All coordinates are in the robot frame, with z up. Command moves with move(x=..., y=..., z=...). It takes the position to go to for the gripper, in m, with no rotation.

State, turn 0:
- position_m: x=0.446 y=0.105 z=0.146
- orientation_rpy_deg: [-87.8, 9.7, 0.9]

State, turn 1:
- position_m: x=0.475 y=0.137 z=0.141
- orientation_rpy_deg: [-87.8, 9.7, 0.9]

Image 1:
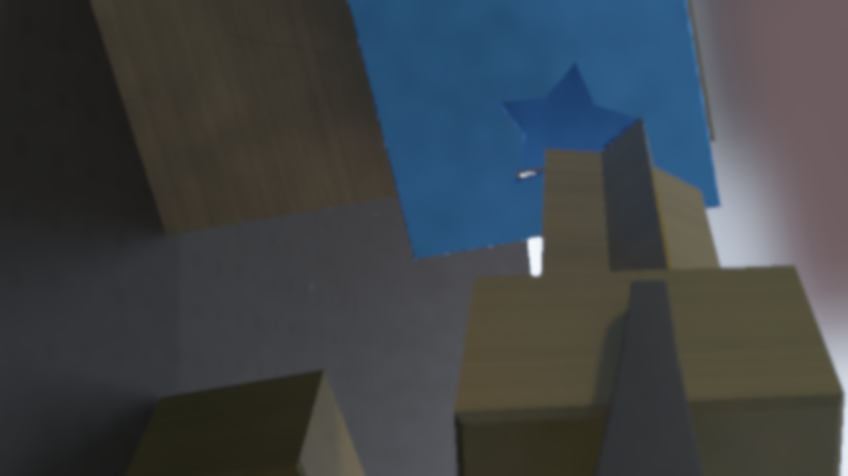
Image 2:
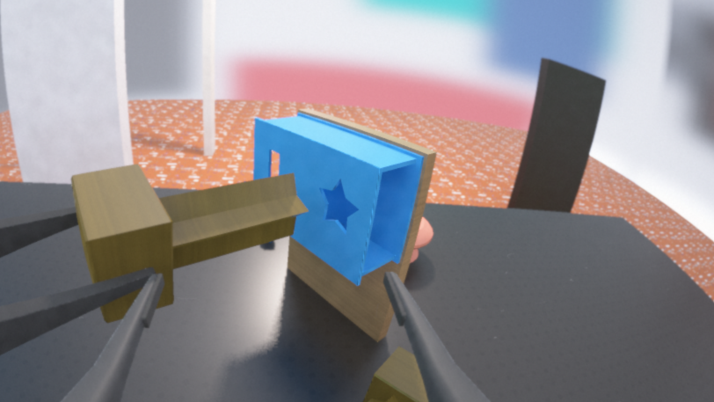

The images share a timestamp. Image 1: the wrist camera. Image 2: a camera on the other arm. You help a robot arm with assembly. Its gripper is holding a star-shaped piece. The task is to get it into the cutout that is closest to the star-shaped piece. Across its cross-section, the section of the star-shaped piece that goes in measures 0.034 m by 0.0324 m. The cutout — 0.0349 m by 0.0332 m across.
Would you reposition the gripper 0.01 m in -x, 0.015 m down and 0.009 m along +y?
move(x=0.465, y=0.146, z=0.126)
